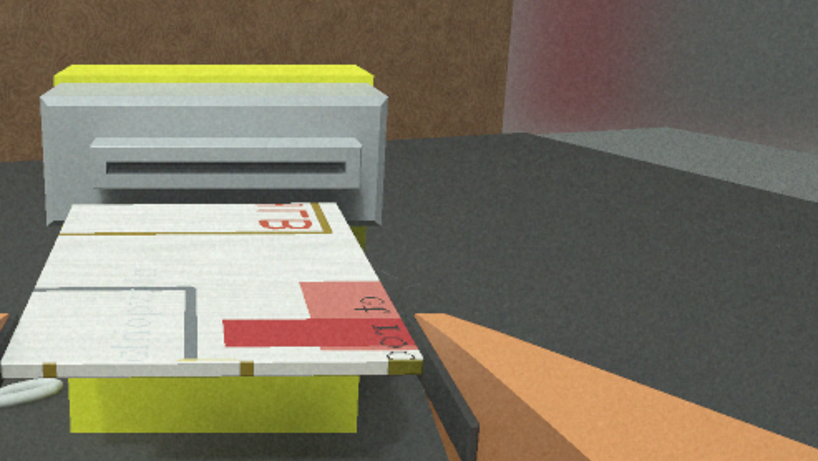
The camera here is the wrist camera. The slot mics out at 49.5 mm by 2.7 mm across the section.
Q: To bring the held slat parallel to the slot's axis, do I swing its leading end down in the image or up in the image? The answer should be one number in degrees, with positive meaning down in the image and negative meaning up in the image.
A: 2
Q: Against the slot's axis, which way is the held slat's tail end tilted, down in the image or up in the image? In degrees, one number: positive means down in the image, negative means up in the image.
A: 2
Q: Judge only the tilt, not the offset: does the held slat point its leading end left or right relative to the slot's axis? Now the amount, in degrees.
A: 1° left
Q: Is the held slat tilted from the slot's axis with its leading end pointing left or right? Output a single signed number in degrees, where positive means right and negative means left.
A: -1
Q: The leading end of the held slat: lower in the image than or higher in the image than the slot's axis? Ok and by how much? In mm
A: 3.6 mm lower
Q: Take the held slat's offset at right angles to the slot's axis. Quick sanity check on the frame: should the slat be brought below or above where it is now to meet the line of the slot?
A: Above
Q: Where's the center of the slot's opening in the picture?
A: (226, 167)
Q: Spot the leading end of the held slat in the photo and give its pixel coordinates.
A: (204, 208)
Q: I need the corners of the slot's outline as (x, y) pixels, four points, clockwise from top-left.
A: (106, 161), (346, 161), (345, 174), (106, 174)
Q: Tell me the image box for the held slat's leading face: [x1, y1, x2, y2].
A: [73, 203, 335, 214]
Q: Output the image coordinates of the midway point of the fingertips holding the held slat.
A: (211, 331)
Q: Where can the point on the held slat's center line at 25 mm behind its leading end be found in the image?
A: (206, 250)
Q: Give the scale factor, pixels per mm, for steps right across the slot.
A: 4.8
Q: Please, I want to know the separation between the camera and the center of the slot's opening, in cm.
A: 19.3 cm
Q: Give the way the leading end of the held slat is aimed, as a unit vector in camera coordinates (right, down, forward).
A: [-0.02, -0.32, 0.95]
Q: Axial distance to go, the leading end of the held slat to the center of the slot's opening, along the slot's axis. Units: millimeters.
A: Can't tell exactly from nearly end-on: about 8 to 28 mm. A side view would help.
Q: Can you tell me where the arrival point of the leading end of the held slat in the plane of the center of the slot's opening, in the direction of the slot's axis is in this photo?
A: (205, 185)
